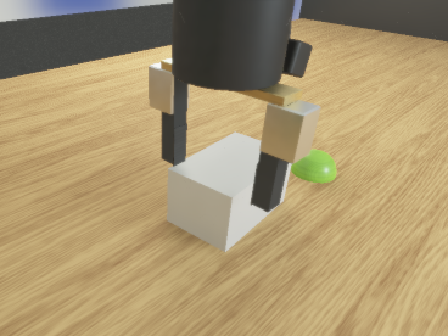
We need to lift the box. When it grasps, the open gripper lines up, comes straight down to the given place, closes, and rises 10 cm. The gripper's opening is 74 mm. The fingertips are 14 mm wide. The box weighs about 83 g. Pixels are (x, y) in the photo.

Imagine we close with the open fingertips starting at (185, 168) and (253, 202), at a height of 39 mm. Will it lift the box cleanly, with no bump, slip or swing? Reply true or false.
true
